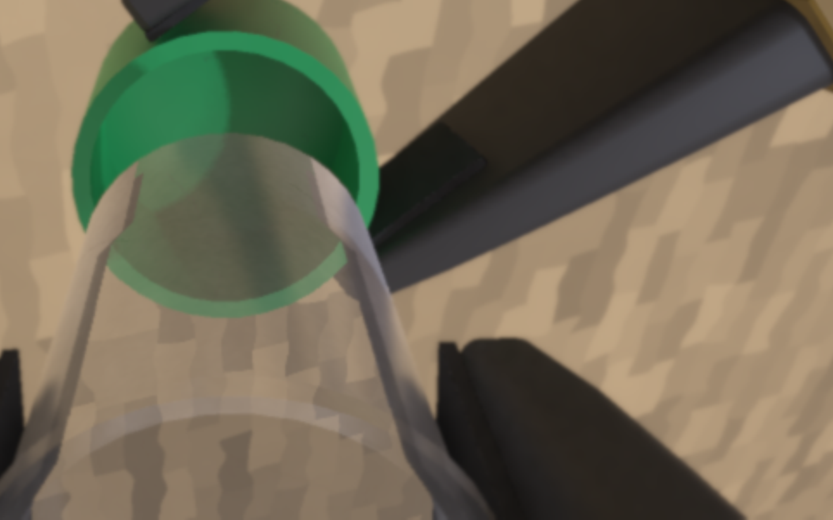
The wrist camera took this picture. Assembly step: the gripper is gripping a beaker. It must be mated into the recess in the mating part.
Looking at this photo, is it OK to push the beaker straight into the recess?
Yes. It's lined up and straight, so push it straight in.
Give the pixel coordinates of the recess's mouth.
(224, 179)
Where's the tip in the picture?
(226, 270)
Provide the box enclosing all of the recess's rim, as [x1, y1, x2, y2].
[89, 50, 359, 301]
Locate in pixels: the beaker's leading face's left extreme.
(81, 272)
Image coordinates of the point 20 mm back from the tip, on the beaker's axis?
(228, 381)
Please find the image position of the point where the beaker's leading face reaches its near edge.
(223, 133)
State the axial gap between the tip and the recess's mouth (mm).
23.6 mm
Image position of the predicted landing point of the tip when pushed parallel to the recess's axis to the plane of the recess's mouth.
(224, 179)
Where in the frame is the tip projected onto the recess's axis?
(226, 270)
